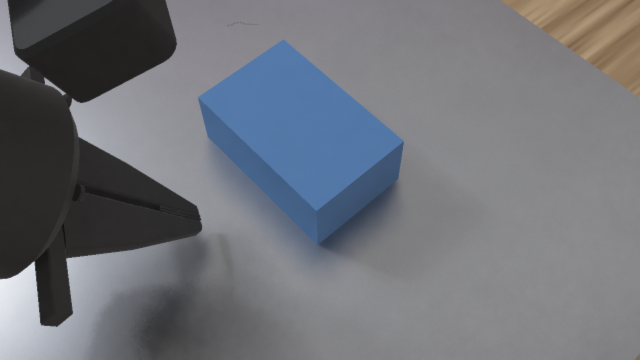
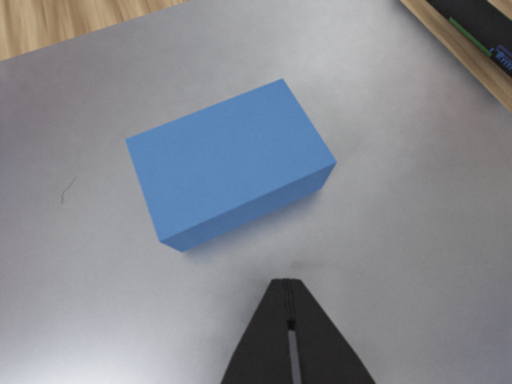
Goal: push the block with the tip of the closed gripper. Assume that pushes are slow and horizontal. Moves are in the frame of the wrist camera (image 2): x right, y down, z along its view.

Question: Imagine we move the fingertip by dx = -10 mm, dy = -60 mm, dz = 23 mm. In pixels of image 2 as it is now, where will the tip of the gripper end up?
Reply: [258, 135]

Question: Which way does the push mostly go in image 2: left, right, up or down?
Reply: up

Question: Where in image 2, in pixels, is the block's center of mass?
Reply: [231, 166]

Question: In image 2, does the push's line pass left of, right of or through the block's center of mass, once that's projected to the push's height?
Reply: Right of it

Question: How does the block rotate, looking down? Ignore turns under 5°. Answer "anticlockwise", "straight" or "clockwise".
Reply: anticlockwise

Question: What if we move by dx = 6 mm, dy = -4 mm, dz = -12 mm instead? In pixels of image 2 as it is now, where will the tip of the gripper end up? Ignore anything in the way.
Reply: [310, 282]
